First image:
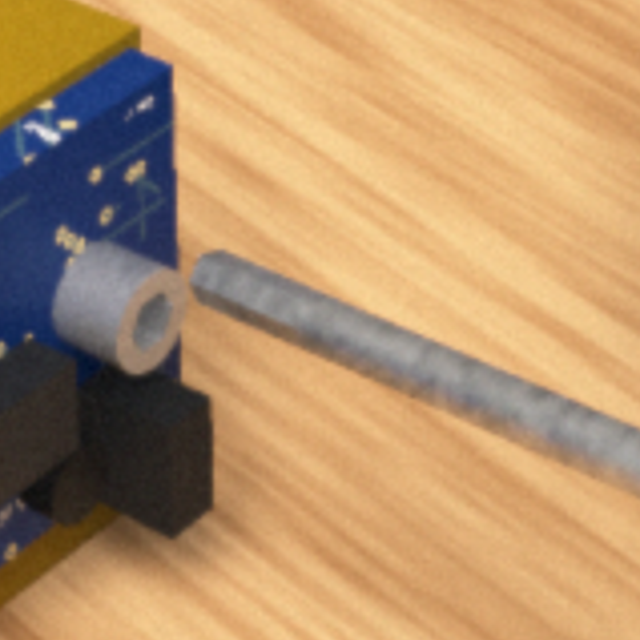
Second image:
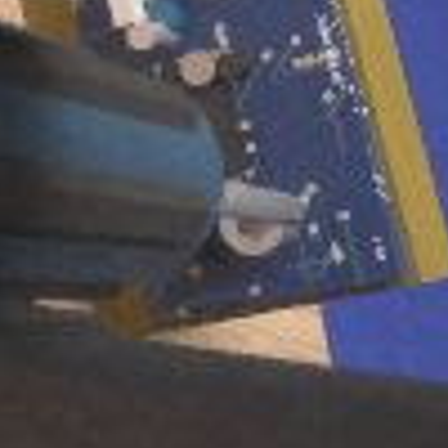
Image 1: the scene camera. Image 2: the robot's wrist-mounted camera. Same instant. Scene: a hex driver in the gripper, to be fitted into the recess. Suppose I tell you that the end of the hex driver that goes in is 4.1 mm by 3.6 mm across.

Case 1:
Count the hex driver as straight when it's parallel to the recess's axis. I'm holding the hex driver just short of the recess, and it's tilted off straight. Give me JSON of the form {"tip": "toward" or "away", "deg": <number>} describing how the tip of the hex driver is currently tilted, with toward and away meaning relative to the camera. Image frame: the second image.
{"tip": "away", "deg": 3.3}
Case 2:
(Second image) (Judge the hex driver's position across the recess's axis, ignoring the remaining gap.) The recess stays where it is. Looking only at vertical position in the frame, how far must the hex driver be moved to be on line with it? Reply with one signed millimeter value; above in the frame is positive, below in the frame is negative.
-1.0 mm
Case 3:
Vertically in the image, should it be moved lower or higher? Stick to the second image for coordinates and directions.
Lower
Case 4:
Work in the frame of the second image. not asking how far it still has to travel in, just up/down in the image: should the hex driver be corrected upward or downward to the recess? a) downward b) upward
a
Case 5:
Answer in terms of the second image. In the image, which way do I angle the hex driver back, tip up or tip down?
Tip up
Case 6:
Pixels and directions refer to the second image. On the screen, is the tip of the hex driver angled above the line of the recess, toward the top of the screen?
No
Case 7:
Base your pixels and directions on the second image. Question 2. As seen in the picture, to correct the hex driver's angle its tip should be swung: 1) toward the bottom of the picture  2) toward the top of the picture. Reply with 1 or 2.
2
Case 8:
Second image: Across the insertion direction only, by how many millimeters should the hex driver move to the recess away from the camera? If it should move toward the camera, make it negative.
+6.4 mm
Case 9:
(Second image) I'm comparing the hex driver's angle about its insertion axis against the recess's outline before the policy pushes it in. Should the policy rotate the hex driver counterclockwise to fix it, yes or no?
Yes.
